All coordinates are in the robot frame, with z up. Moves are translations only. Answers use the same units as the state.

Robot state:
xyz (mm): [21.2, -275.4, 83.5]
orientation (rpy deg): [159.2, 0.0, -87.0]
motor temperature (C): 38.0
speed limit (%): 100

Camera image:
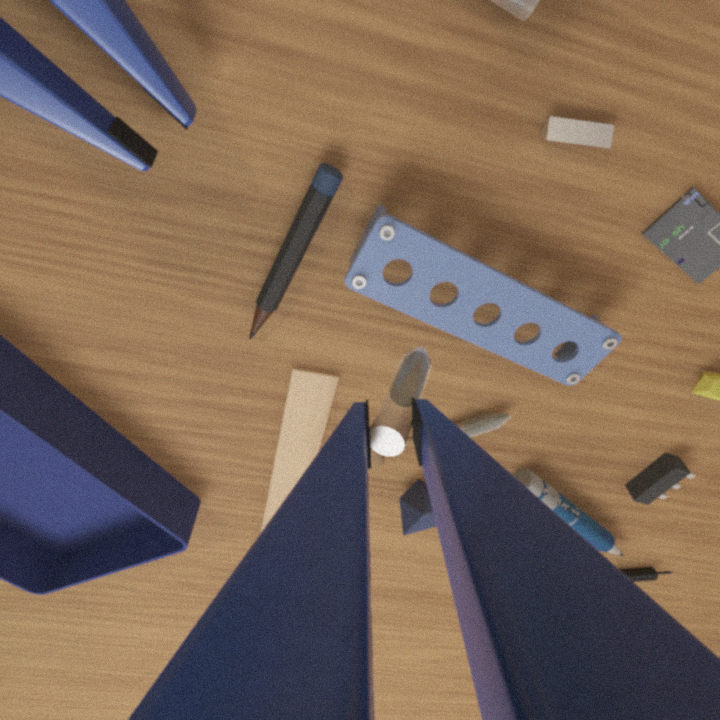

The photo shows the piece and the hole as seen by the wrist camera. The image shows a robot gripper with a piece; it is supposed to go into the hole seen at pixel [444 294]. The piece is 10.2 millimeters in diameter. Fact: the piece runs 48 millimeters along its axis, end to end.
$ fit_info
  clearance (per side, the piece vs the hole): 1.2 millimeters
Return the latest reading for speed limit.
100%
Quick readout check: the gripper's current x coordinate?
21.2 mm
